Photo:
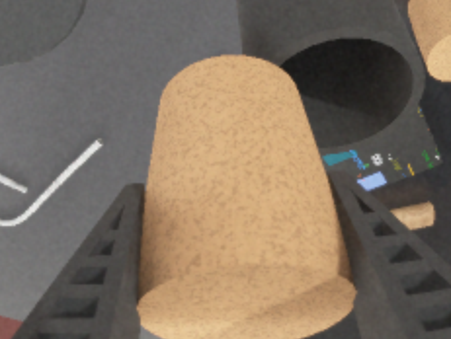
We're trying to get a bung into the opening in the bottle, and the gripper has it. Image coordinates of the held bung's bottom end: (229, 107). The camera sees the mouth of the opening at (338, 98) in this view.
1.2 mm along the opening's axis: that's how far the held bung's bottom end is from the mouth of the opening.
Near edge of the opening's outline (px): (333, 39)
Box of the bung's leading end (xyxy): [160, 55, 298, 151]
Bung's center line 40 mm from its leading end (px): (244, 284)
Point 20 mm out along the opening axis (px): (358, 173)
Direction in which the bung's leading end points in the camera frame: [-0.07, -0.69, 0.72]
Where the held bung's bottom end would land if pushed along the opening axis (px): (229, 103)
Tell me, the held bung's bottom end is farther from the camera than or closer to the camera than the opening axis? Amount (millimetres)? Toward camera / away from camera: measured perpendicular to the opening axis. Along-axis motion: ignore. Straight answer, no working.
Closer, 4.3 mm
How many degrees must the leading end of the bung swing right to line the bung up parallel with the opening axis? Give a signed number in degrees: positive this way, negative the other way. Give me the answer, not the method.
0.0
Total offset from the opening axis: 23.2 mm
